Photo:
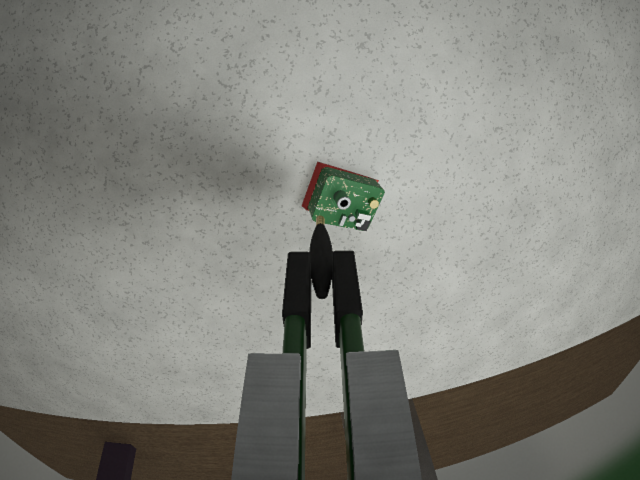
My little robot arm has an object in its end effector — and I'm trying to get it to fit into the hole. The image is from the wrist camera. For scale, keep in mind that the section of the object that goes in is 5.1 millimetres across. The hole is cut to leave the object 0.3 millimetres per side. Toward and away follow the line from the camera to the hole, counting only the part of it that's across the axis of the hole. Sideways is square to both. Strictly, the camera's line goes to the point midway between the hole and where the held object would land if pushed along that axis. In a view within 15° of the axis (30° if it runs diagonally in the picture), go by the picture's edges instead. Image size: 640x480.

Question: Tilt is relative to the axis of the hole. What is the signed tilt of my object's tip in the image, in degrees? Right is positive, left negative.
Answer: 11°

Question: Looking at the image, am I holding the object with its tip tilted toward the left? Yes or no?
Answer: No
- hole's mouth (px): (344, 203)
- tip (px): (320, 218)
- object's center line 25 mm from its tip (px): (320, 242)
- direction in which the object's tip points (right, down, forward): [-0.01, -0.58, 0.81]
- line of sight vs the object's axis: 32°
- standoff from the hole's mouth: 12.3 mm
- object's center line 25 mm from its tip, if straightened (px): (329, 241)
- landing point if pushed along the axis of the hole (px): (316, 209)
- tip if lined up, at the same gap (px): (349, 212)
